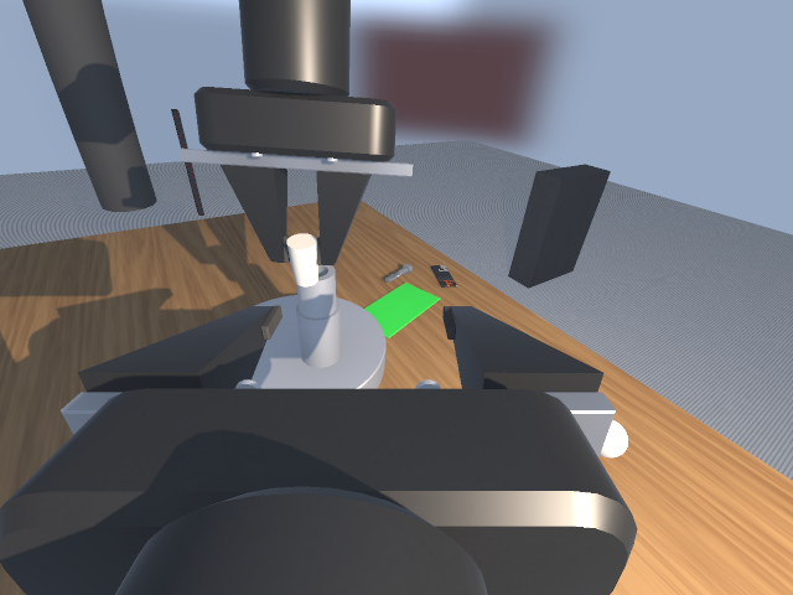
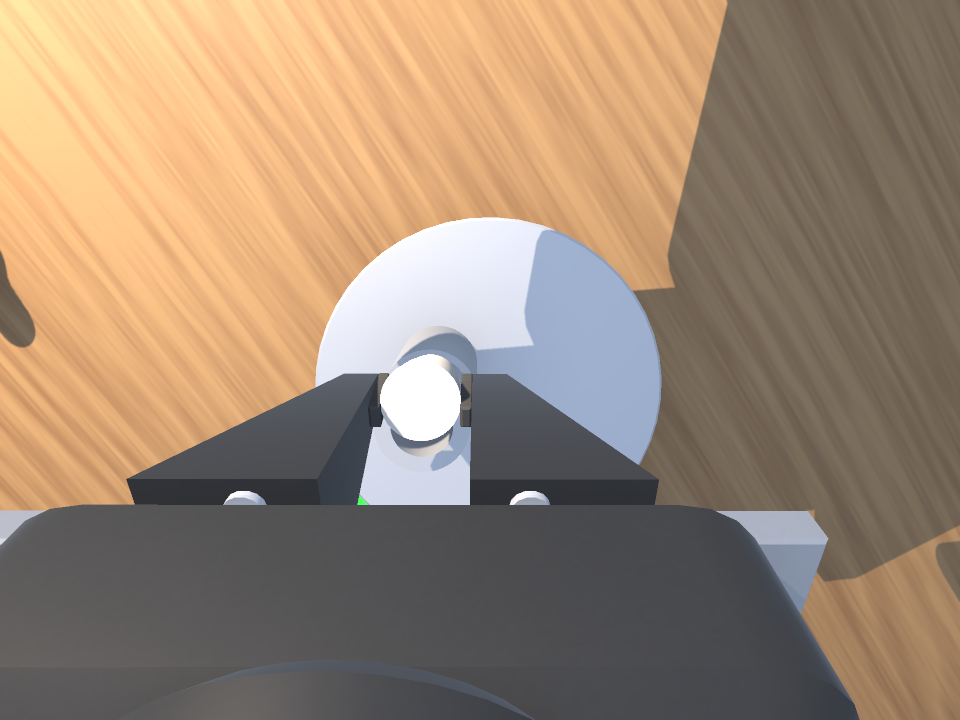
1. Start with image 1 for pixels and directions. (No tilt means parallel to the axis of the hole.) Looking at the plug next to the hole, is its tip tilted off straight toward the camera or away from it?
Its tip is tilted off away from the camera.
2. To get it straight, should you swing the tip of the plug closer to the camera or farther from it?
closer
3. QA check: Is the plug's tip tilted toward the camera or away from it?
The tip is tilted 6.4° away from the camera.
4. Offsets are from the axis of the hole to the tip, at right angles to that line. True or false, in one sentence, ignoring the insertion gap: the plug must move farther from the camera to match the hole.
True, it must move farther from the camera.
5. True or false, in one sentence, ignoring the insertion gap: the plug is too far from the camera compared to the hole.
False, it is not too far from the camera.
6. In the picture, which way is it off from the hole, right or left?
left
